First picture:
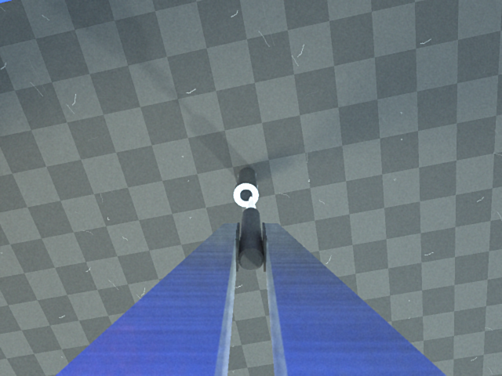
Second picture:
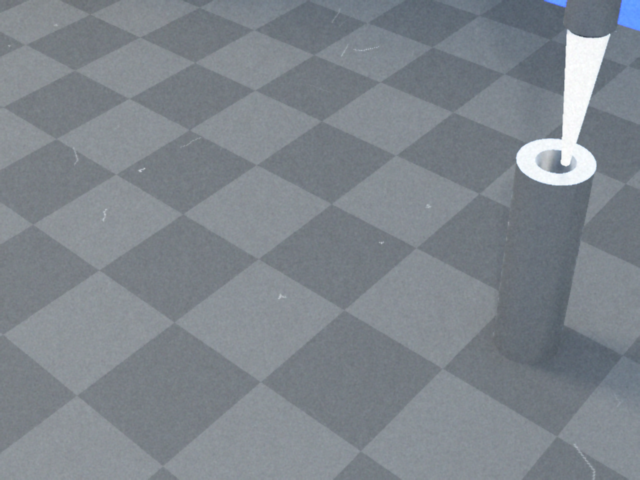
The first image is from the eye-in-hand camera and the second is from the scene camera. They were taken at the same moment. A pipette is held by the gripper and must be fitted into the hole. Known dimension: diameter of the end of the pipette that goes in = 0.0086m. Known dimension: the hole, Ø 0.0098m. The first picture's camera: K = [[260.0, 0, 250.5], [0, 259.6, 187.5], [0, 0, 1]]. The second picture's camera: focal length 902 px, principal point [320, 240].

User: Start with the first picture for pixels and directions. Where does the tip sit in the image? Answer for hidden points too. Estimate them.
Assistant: [251, 197]
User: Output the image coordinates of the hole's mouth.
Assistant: [246, 195]
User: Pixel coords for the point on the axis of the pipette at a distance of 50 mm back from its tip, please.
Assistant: [251, 225]
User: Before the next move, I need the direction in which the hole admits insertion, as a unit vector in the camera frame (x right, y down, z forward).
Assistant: [0.00, -0.27, 0.96]
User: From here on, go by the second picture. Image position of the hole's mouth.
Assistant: [556, 161]
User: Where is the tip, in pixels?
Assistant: [565, 163]
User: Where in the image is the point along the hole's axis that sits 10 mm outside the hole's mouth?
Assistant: [562, 125]
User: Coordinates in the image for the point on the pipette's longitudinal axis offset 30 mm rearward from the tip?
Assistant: [586, 46]
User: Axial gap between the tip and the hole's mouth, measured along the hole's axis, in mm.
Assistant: 2.1 mm
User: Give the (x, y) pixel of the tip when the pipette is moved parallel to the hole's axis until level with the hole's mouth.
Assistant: [564, 170]
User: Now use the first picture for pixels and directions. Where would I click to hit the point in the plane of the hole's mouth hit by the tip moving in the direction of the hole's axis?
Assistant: [251, 197]
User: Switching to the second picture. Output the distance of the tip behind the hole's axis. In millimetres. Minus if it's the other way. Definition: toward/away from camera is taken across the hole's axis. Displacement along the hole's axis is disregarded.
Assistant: -3.2
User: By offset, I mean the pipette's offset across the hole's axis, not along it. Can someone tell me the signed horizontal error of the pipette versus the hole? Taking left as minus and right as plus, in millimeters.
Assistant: +2.2 mm
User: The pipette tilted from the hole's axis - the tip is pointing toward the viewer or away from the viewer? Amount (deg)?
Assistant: 0°
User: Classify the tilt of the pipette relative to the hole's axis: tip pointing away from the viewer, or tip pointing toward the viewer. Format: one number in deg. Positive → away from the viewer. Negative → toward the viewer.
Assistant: 0
